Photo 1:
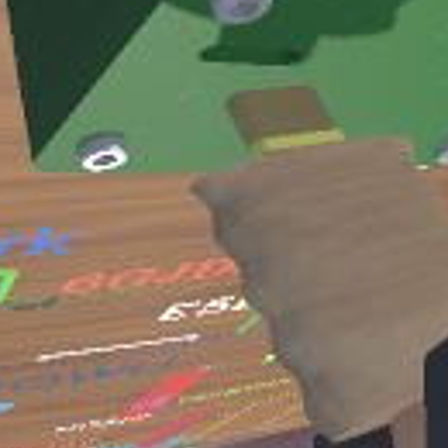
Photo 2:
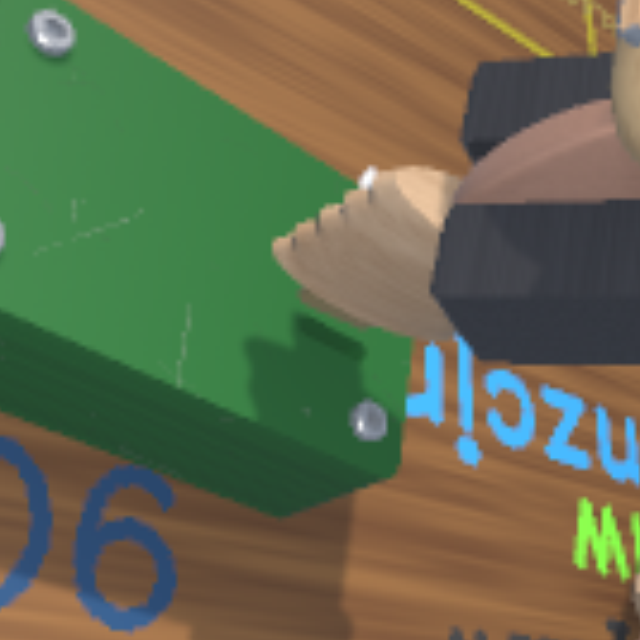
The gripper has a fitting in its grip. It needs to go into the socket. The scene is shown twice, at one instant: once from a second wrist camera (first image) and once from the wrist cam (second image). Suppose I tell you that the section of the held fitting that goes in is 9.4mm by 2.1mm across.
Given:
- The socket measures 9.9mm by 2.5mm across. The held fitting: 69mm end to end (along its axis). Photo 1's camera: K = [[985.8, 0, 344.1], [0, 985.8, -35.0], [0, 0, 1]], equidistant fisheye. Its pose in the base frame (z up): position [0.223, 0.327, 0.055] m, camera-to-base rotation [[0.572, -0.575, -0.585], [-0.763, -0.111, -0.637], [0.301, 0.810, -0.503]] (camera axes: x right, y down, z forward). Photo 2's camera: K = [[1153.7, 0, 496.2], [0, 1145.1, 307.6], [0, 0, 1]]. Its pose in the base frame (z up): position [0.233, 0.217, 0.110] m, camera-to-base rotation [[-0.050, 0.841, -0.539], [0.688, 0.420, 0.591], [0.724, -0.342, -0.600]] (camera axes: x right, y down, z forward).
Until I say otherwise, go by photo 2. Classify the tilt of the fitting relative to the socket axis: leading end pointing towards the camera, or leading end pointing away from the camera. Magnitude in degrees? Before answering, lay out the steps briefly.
If it were straight, the fitting would be seen about 46° from end-on
It's seen about 35° from end-on
Its tail end leans 46 - 35 = 11° towards the camera, so its leading end points away from the camera
Answer: away, 11 degrees
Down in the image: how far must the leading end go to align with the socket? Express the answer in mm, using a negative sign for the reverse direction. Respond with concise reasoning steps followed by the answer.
Leading end at (333, 308), socket at (332, 338)
Gap along the axis ≈ 2.5 mm
Pushed straight in, it lands at (319, 316)
Its miss has a component of 26.1 px up in the image
Scale that way ≈ 9.01 px/mm
Offset = 26.1 / 9.01 = 2.9 mm
Answer: 2.9
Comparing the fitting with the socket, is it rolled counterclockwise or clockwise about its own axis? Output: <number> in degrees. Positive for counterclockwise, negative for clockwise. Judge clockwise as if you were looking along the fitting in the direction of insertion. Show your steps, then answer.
Across its leading end, its midline runs from (299, 293) to (367, 323)
Matched to the socket, that would run from (299, 293) to (367, 323)
So it's rolled about 0°
Answer: 0
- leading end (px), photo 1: (269, 95)
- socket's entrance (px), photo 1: (250, 56)
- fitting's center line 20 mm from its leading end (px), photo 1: (388, 302)
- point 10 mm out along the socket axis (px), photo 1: (284, 166)
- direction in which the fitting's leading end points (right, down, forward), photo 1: [-0.47, -0.73, 0.50]
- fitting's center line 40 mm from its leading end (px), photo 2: (580, 181)
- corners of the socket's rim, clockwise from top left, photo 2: (299, 310), (367, 346), (364, 365), (296, 330)
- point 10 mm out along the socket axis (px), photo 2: (393, 308)
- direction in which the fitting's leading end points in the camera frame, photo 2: [-0.62, 0.27, 0.74]
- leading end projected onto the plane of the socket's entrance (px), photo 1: (261, 68)
